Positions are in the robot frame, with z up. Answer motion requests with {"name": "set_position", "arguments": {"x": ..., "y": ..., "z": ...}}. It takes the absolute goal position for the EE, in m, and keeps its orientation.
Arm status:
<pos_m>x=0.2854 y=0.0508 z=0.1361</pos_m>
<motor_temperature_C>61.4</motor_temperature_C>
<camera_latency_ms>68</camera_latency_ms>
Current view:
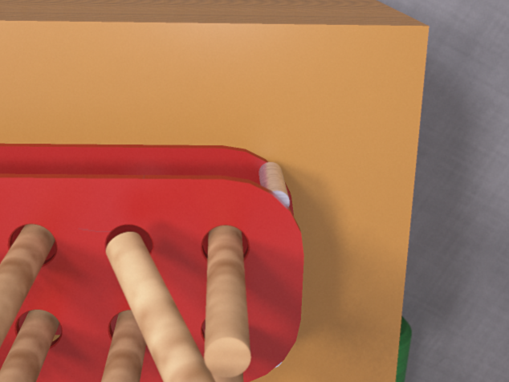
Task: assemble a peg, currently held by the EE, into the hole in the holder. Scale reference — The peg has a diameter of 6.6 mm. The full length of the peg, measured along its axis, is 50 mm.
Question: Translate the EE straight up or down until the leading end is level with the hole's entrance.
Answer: {"name": "set_position", "arguments": {"x": 0.2854, "y": 0.0508, "z": 0.1278}}
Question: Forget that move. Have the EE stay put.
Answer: {"name": "set_position", "arguments": {"x": 0.2854, "y": 0.0508, "z": 0.1361}}
